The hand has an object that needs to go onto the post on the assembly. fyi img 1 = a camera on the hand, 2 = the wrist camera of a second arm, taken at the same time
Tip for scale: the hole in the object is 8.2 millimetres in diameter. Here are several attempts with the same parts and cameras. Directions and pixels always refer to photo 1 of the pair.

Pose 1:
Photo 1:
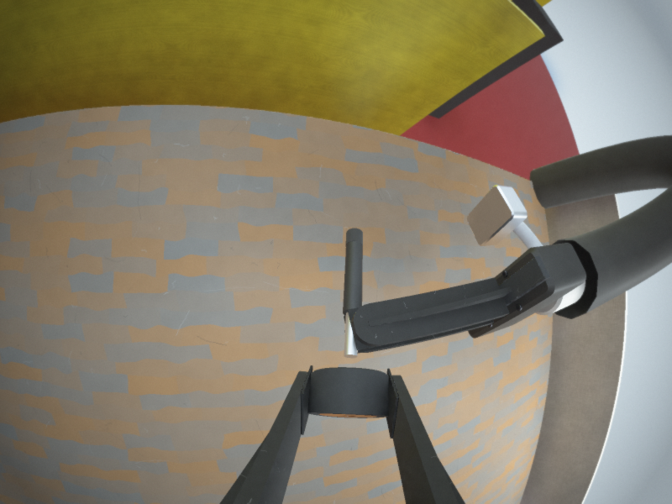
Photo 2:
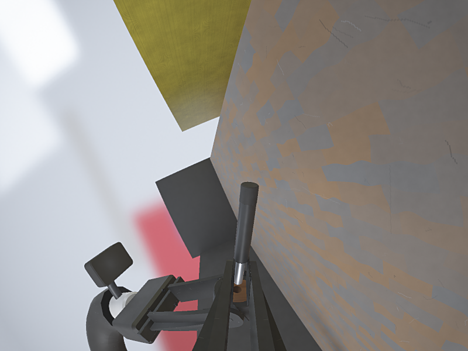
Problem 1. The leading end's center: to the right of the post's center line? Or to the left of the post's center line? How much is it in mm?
0.0 mm

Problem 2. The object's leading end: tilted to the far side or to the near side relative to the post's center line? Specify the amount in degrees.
0.0 degrees

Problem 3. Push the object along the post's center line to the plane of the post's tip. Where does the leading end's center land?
(350, 356)

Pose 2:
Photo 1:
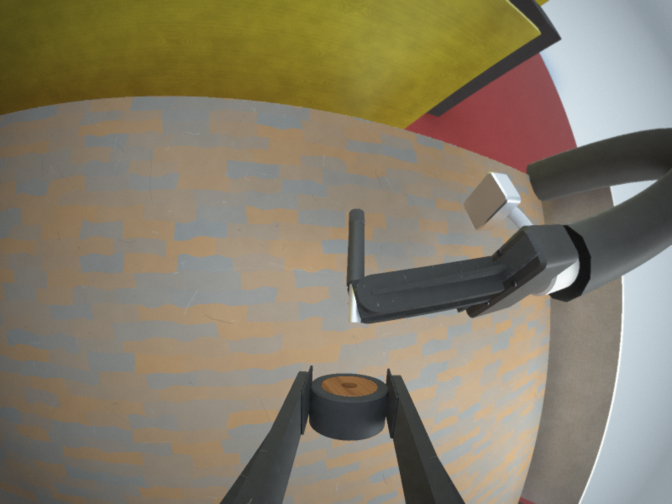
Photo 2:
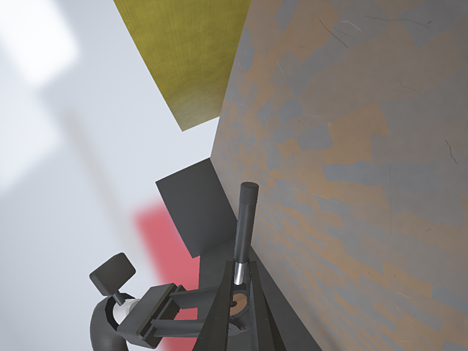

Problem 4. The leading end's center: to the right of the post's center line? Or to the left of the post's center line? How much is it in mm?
1.2 mm left

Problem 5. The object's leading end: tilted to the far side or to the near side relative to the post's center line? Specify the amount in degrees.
30.6 degrees to the near side

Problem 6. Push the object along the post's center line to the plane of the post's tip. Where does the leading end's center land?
(352, 323)

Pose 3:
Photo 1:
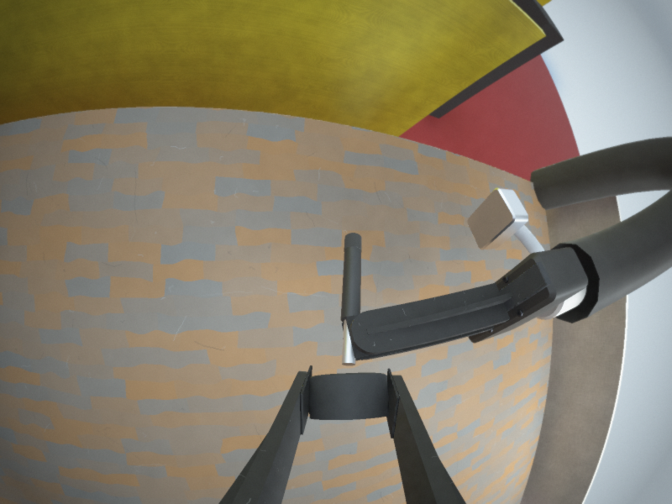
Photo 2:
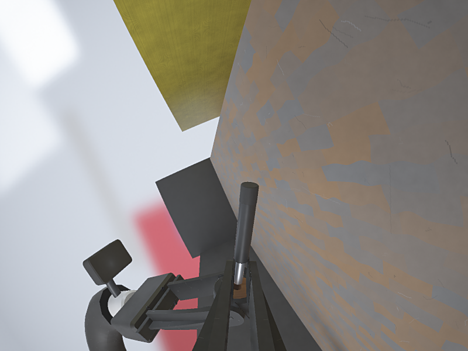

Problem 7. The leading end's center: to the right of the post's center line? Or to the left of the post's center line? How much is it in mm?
0.0 mm

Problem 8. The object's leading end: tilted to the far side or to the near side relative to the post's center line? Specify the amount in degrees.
5.4 degrees to the near side

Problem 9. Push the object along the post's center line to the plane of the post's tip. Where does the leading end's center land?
(348, 364)

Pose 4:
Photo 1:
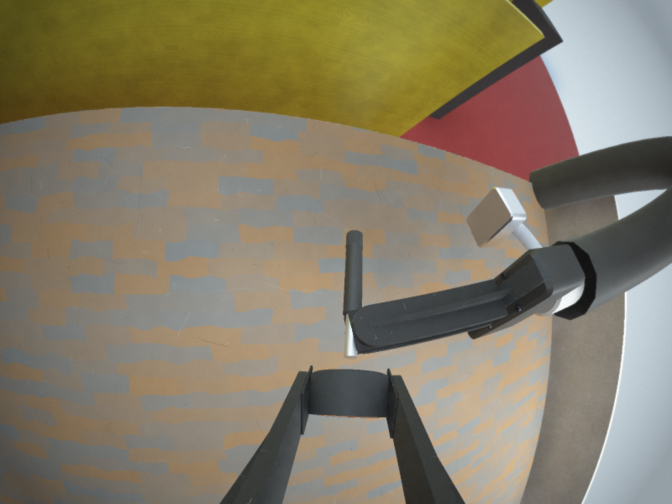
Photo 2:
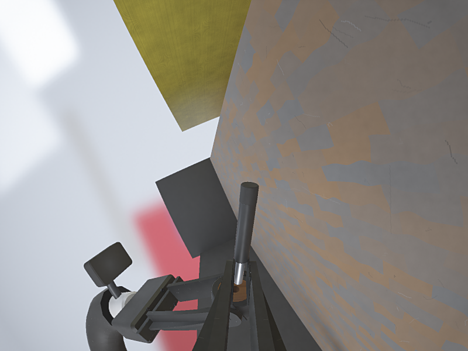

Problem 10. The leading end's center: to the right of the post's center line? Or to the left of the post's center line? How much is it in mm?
0.0 mm

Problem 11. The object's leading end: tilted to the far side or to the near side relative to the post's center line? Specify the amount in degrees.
2.0 degrees to the near side

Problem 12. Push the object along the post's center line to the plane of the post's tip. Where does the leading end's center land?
(350, 356)
